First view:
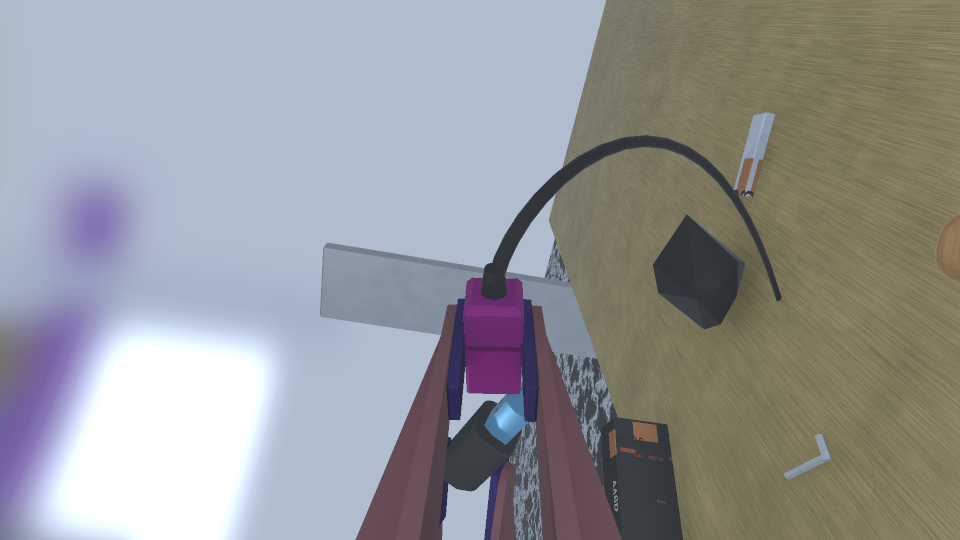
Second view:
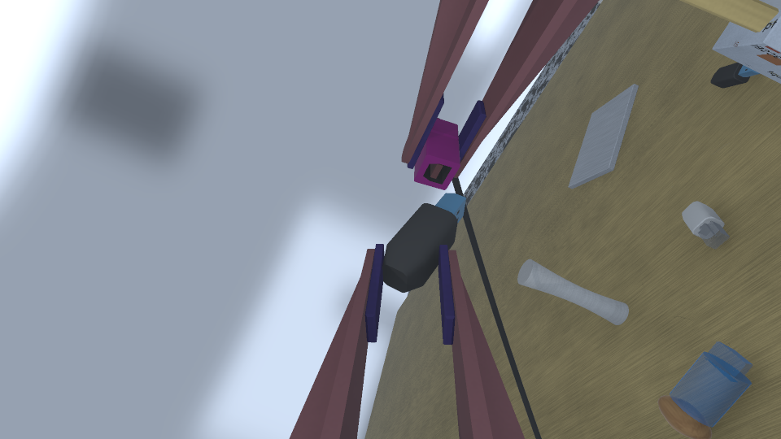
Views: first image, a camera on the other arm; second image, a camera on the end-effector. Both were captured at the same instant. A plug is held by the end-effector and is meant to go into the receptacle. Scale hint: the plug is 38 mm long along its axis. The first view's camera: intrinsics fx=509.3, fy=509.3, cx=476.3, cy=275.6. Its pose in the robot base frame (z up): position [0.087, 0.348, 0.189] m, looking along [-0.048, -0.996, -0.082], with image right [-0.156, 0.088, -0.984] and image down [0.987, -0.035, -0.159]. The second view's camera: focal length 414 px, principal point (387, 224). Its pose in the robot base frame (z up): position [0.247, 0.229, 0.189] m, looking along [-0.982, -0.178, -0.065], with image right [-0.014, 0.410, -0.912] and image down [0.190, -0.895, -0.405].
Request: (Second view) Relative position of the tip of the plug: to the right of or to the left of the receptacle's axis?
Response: Right

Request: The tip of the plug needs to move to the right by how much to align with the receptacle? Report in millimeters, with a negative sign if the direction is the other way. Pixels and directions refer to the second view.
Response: -6

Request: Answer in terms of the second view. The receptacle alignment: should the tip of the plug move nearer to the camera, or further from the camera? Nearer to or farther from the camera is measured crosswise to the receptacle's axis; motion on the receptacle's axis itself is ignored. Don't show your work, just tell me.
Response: Nearer

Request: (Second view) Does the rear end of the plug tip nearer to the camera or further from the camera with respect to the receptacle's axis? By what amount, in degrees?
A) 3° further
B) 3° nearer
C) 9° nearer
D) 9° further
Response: C

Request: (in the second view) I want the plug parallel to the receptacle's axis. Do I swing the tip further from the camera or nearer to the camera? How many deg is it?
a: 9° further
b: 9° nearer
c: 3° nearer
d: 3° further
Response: b

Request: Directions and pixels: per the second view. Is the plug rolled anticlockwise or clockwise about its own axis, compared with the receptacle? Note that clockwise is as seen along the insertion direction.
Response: Anticlockwise
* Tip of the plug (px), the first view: (521, 401)
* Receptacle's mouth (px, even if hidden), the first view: (493, 373)
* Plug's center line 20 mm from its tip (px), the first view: (484, 441)
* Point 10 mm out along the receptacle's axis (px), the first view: (493, 402)
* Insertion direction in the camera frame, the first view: [-0.02, -0.83, -0.56]
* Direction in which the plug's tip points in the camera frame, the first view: [0.46, -0.68, -0.57]
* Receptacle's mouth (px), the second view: (436, 173)
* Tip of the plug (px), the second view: (455, 202)
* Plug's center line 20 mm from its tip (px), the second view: (426, 239)
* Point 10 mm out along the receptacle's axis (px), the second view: (436, 193)
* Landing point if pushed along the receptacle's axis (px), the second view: (454, 180)
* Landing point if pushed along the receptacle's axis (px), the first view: (523, 370)
